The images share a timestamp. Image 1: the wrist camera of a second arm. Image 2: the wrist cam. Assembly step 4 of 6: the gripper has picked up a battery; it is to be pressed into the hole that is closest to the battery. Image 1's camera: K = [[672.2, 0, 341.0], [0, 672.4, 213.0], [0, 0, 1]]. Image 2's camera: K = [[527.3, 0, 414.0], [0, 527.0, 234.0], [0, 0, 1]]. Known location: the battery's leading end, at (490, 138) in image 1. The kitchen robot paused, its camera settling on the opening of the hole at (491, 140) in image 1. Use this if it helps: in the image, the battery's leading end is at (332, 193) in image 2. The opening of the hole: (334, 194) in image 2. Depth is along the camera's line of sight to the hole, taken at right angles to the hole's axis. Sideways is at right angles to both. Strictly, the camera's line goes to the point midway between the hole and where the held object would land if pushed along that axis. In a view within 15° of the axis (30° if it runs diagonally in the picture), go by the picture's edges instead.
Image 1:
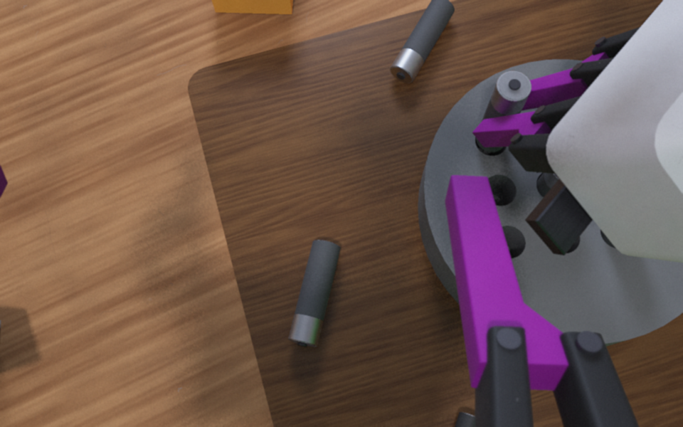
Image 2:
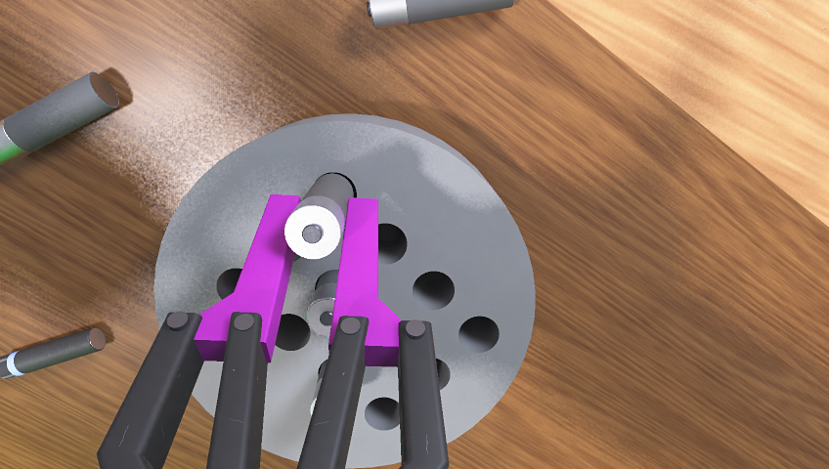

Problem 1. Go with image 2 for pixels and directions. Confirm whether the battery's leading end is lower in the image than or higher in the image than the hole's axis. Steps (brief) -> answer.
Tip at (332, 193), hole at (334, 194)
Gap along the axis ≈ 2.0 mm
Pushed straight in, it lands at (333, 192)
Its miss has a component of 1.8 px up in the image
Scale that way ≈ 2.81 px/mm
Offset = 1.8 / 2.81 = 0.6 mm
So: higher
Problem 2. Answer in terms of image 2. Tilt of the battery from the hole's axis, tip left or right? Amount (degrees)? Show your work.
Tip at (332, 193)
50 mm back along its center line: (312, 233)
If it were straight, that would be at (307, 238)
The difference has a component of 5.0 px right
At about 3.95 px/mm, that's 5.0 / 3.95 = 1.3 mm
Its rear end leans asin(1.3 / 50) = 1° that way, so its tip points left
So: 1 deg left
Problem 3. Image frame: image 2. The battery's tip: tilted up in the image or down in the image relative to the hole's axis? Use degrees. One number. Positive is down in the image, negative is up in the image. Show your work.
Tip at (332, 193)
50 mm back along its center line: (312, 233)
If it were straight, that would be at (307, 238)
The difference has a component of 5.2 px up in the image
At about 3.76 px/mm, that's 5.2 / 3.76 = 1.4 mm
Its rear end leans asin(1.4 / 50) = 2° that way, so its tip points down in the image
So: 2
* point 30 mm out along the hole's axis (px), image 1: (505, 113)
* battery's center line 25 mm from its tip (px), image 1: (501, 114)
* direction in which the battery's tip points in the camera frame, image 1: [0.02, 0.34, 0.94]
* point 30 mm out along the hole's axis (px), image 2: (321, 217)
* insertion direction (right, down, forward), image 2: [-0.02, -0.30, 0.95]
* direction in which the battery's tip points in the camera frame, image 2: [-0.05, -0.27, 0.96]
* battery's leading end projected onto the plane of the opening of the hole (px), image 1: (489, 140)
